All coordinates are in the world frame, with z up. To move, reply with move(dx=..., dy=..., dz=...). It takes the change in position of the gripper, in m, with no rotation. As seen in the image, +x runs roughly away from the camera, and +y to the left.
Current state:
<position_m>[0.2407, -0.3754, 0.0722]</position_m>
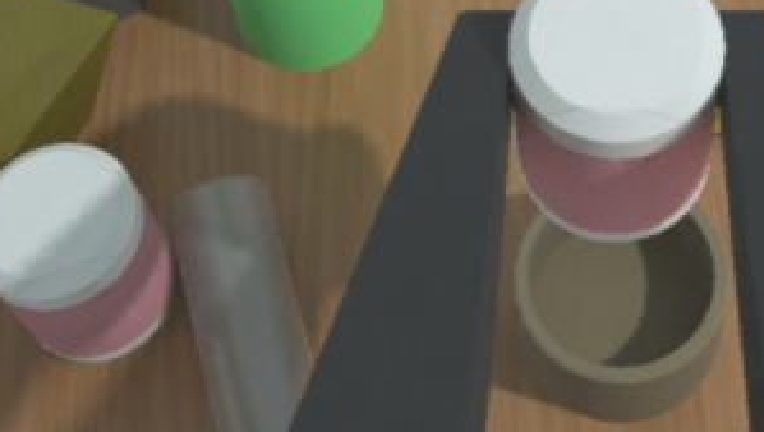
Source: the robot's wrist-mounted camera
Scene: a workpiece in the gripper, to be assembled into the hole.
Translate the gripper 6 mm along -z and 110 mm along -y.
move(dx=0.0000, dy=-0.1100, dz=-0.0060)
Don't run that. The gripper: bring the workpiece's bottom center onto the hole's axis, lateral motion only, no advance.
move(dx=0.0010, dy=-0.0010, dz=0.0000)
